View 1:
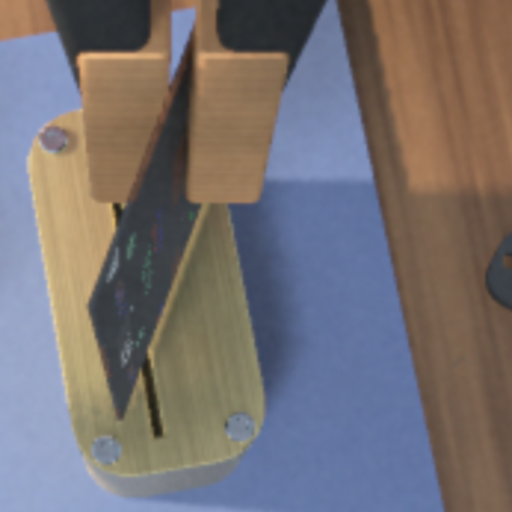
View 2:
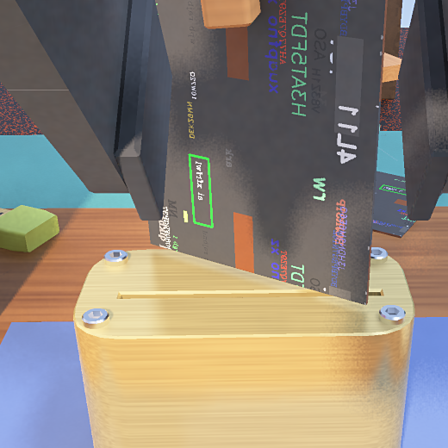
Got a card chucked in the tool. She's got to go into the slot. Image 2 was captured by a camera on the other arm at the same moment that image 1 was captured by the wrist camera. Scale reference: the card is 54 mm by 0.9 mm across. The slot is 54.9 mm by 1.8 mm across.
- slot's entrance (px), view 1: [132, 290]
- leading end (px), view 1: [170, 283]
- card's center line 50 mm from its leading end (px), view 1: [171, 193]
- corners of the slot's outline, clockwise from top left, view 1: [103, 152], [112, 150], [163, 432], [153, 434]
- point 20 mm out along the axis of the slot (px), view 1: [131, 260]
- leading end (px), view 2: [252, 272]
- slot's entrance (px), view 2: [251, 293]
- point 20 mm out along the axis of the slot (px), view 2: [249, 208]
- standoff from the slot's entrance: 1.1 mm
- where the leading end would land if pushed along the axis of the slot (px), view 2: [252, 276]
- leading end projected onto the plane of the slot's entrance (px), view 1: [170, 284]
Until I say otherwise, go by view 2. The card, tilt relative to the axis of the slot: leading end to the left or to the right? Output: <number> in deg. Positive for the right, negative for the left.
0.4
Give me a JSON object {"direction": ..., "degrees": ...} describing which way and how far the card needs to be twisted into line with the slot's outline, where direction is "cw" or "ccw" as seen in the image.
{"direction": "ccw", "degrees": 29.7}
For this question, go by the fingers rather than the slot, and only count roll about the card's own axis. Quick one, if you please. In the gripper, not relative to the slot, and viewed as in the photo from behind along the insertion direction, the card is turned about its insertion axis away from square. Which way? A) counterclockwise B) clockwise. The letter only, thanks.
B
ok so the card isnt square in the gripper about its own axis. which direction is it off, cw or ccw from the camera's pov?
cw
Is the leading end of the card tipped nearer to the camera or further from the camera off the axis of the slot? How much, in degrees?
further, 1.0 deg
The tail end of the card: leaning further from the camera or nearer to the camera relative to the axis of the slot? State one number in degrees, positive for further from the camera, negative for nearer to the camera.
-1.0
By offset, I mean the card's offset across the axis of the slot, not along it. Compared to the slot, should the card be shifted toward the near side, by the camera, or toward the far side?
Toward the near side, 7.0 mm.
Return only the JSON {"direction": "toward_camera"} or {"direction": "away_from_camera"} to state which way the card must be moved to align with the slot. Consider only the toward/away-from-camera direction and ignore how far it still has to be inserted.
{"direction": "toward_camera"}
